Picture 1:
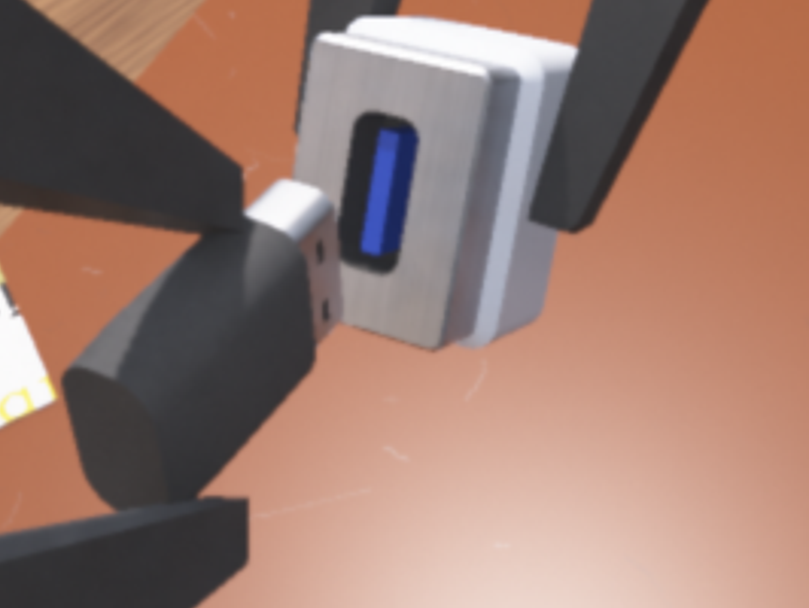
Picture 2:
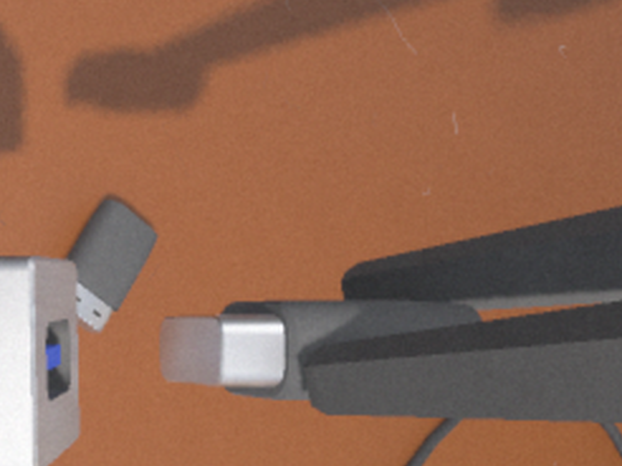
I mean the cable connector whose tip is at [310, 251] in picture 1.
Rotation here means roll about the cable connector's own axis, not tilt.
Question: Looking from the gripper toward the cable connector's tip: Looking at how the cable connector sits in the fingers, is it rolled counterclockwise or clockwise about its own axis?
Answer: Clockwise
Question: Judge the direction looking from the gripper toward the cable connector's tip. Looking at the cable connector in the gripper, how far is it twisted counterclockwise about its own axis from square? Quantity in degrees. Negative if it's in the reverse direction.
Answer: -24
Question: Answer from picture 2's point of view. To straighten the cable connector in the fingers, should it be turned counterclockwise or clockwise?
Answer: Clockwise
